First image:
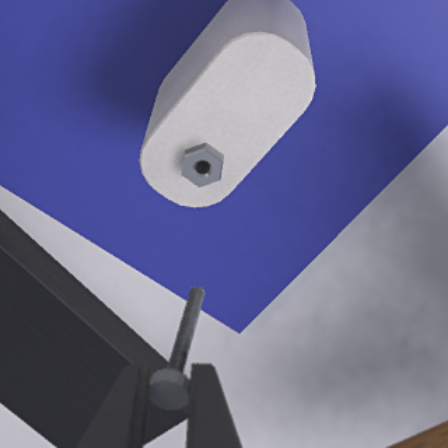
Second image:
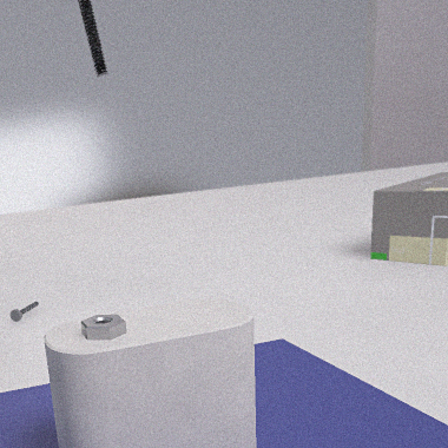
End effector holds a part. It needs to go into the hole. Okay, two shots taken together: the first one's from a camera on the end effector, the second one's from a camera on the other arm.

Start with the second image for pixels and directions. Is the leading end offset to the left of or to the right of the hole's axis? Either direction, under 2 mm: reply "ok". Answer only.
Right
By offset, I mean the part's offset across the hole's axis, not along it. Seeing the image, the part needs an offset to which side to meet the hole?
The left
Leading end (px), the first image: (197, 291)
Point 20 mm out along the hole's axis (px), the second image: (94, 243)
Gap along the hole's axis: 58 mm
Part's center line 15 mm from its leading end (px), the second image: (85, 5)
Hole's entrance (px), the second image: (102, 320)
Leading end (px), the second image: (102, 75)
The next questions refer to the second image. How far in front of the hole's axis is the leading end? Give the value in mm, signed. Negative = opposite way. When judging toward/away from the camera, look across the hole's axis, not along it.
-3
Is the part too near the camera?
No
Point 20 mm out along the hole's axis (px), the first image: (196, 209)
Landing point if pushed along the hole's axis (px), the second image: (124, 315)
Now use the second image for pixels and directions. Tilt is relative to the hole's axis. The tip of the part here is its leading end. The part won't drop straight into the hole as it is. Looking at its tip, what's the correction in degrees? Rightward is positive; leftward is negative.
-8.9°
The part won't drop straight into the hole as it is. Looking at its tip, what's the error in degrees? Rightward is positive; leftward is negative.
+8.9°
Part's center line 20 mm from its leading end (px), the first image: (174, 373)
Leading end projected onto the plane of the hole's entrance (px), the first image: (213, 150)
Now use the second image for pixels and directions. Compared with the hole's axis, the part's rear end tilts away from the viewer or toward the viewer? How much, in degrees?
Away, 0.4 degrees
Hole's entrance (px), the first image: (202, 168)
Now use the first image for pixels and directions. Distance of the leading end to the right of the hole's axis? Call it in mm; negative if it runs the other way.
+2
